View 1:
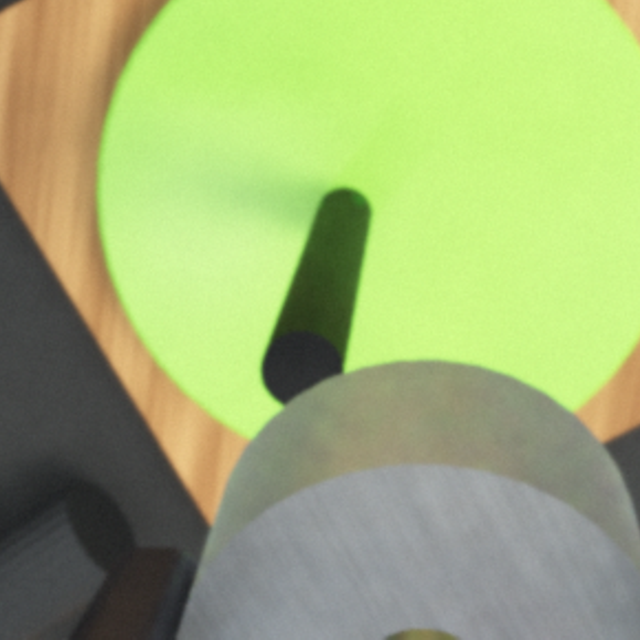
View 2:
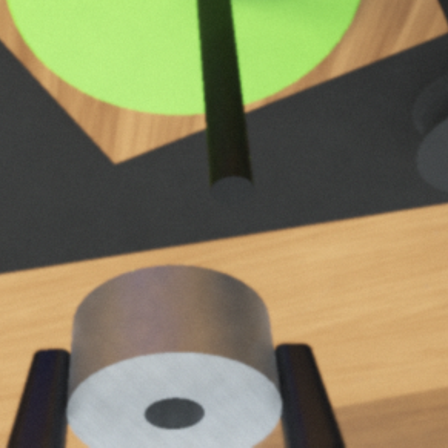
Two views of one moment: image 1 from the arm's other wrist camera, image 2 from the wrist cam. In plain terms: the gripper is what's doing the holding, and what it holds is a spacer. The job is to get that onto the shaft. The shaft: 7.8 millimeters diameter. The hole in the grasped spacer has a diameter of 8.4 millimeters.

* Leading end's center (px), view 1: [425, 551]
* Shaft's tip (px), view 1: [301, 371]
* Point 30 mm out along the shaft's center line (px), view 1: [258, 530]
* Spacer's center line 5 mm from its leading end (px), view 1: [424, 594]
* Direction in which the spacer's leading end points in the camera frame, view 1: [0.01, -0.25, 0.97]
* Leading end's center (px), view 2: [171, 326]
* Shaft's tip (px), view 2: [232, 191]
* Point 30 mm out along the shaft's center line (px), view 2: [247, 344]
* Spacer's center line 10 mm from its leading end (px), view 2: [173, 385]
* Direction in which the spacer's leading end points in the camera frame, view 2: [-0.03, -0.65, 0.76]
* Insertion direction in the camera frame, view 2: [-0.02, -0.70, 0.71]
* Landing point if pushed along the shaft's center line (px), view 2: [167, 183]
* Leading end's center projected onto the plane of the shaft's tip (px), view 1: [426, 397]

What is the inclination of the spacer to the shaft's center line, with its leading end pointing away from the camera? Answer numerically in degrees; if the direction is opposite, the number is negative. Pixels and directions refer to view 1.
-4

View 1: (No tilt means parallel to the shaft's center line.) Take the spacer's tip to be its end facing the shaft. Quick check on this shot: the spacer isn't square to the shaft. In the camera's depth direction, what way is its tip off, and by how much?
Toward the camera, 4°

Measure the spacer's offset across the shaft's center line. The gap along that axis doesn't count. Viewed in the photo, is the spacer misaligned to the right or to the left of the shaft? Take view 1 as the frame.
Right

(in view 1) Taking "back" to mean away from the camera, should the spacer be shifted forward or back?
forward

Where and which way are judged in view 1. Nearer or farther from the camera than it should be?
farther
